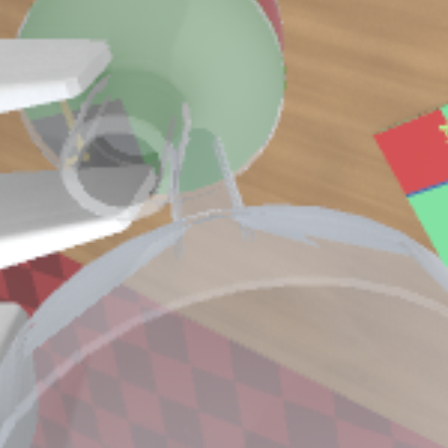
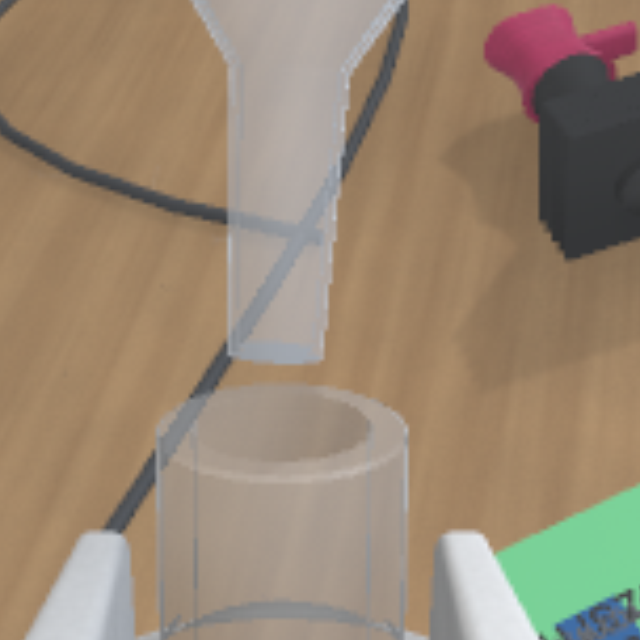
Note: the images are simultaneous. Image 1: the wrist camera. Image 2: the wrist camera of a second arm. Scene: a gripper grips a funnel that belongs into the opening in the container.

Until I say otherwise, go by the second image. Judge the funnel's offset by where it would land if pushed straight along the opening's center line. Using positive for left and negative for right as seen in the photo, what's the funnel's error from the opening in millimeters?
+0.6 mm

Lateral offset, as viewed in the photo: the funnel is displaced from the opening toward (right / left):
Left

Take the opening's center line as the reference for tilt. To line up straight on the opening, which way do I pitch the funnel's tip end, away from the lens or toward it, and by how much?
Away from the lens, 10°

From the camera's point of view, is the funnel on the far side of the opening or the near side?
The far side

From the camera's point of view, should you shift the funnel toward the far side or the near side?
The near side

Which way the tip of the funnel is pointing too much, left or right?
It points too much to the left.

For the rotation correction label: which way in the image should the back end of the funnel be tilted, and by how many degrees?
Left, 3°
